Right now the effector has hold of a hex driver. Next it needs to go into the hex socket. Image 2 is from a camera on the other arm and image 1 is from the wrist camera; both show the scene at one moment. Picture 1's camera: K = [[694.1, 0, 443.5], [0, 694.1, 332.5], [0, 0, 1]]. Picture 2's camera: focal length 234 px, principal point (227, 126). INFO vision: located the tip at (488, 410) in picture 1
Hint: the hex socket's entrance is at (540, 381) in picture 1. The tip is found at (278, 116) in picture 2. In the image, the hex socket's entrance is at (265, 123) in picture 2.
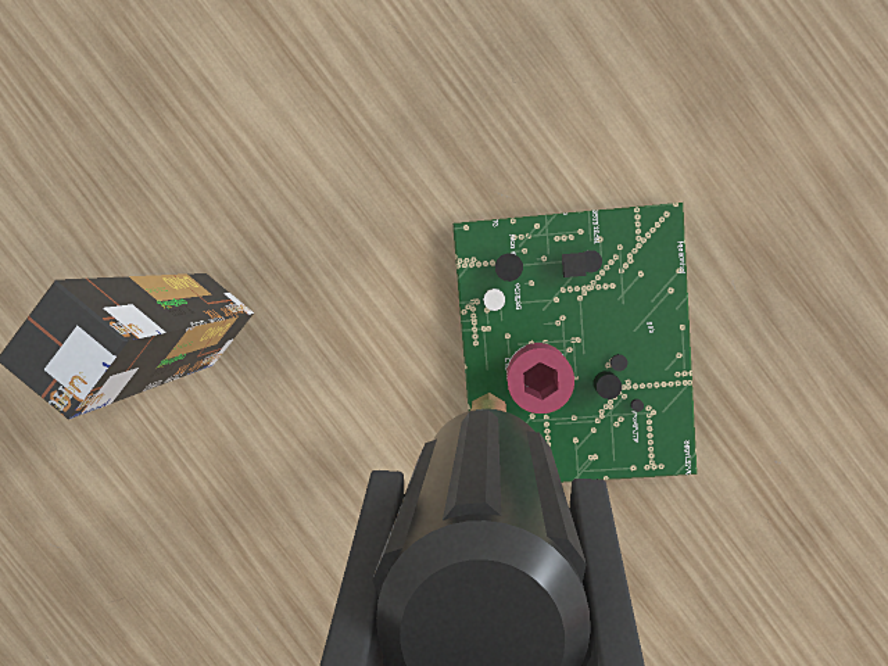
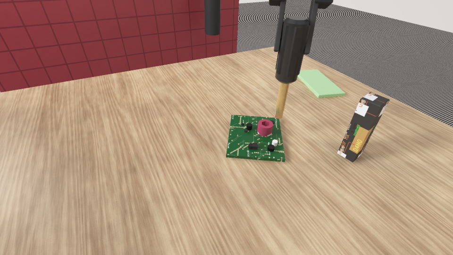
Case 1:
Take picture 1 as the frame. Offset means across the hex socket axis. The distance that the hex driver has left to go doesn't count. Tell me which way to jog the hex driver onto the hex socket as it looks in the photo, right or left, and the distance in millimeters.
Right, 14 millimeters
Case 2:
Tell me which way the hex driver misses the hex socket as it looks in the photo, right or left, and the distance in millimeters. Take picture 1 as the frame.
Left, 14 millimeters
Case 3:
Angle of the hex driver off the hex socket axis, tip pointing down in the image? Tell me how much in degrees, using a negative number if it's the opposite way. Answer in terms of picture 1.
0
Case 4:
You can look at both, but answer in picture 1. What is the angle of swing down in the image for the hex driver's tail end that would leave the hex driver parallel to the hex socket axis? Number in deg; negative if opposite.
0
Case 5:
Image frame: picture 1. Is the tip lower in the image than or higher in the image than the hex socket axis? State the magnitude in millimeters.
Lower, 7 mm
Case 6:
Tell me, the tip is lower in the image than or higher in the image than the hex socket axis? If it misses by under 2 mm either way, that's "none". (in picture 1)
Lower
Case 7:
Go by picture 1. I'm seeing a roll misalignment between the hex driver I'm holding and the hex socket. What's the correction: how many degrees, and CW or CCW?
6° CCW
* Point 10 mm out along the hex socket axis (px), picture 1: (543, 387)
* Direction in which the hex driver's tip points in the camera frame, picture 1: [0.07, -0.10, 0.99]
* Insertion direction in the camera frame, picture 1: [0.07, -0.10, 0.99]
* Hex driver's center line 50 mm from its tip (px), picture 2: (285, 78)
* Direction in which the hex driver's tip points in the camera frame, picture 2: [-0.02, 0.79, 0.61]
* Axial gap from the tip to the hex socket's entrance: 7 mm
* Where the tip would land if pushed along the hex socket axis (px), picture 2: (277, 121)
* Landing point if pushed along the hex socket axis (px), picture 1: (488, 404)
